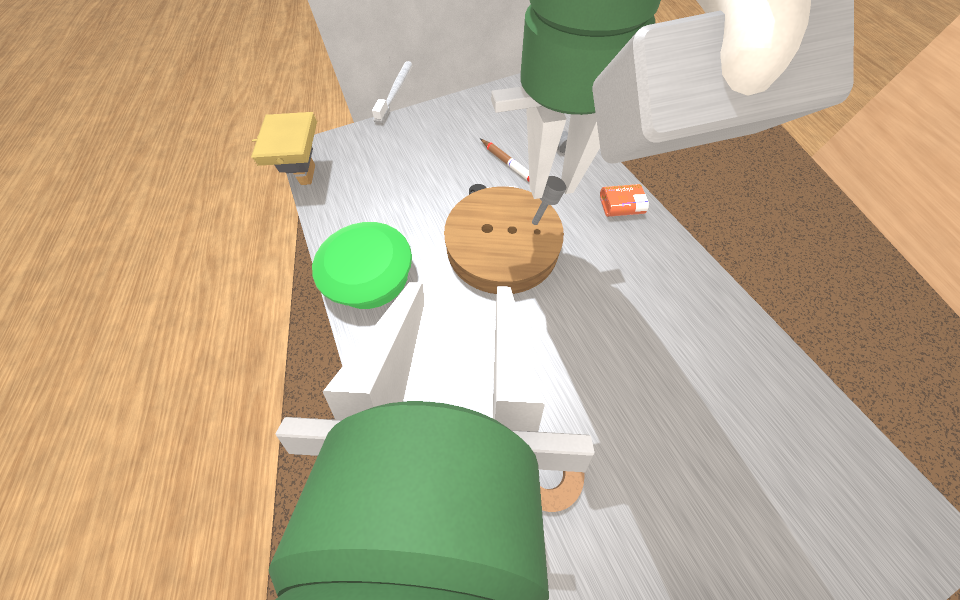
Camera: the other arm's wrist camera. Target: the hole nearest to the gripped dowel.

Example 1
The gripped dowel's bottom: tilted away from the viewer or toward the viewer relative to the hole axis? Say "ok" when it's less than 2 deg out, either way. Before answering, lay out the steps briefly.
Bottom at (534, 222)
30 mm back along its center line: (550, 193)
If it were straight, that would be at (540, 195)
The difference has a component of 4.0 px away from the viewer
At about 1.02 px/mm, that's 4.0 / 1.02 = 3.9 mm
Its top leans asin(3.9 / 30) = 7° that way, so its bottom points toward the viewer
Final answer: Toward
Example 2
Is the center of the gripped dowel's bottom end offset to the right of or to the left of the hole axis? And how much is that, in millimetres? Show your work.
Bottom at (534, 222), hole at (537, 231)
Gap along the axis ≈ 11.2 mm
Pushed straight in, it lands at (533, 231)
Its miss has a component of 4.1 px to the left
Scale that way ≈ 1.21 px/mm
Offset = 4.1 / 1.21 = 3.4 mm
Final answer: Left, 3.4 mm
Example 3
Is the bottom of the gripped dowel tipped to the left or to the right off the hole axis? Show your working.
Bottom at (534, 222)
30 mm back along its center line: (550, 193)
If it were straight, that would be at (540, 195)
The difference has a component of 9.4 px to the right
At about 1.39 px/mm, that's 9.4 / 1.39 = 6.8 mm
Its top leans asin(6.8 / 30) = 13° that way, so its bottom points to the left
Final answer: Left
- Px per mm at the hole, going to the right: 1.2
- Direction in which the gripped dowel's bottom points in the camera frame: [-0.24, 0.51, 0.83]
